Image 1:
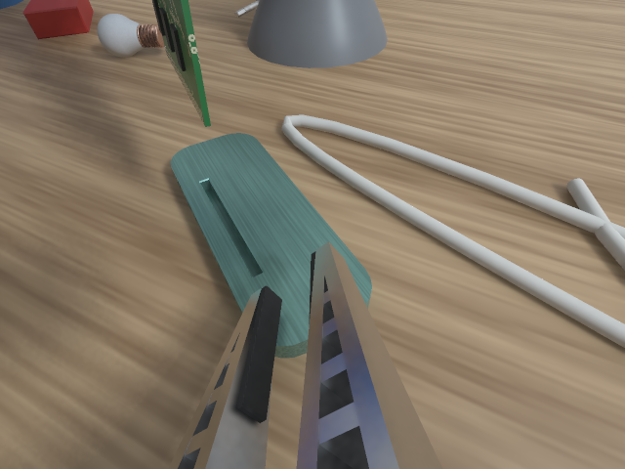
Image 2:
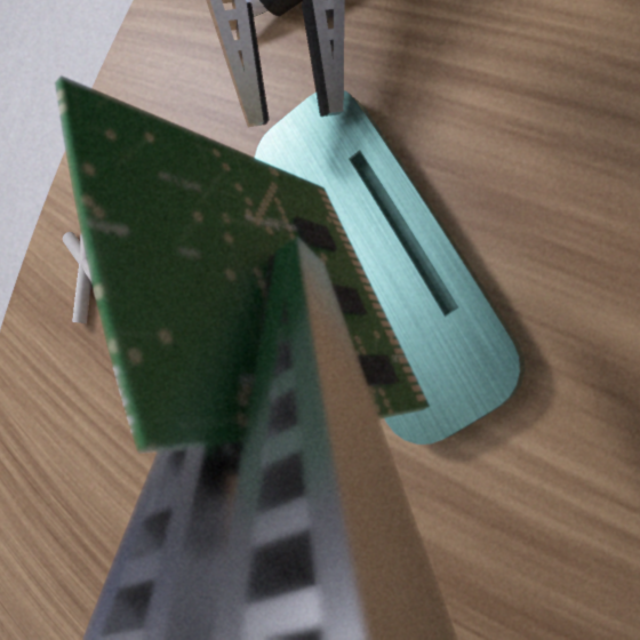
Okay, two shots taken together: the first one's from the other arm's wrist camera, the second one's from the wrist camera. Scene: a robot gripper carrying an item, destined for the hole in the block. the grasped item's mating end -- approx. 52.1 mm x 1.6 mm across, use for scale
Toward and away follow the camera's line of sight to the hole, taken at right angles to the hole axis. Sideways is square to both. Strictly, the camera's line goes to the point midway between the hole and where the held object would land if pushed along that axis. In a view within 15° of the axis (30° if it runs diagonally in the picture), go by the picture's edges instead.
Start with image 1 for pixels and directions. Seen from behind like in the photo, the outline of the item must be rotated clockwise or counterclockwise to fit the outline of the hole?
counterclockwise

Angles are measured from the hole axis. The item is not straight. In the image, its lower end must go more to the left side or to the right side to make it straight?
right

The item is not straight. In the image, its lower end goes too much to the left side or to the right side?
left

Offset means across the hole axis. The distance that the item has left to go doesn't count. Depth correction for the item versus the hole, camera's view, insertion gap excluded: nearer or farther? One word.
nearer

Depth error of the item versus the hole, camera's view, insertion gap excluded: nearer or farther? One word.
farther
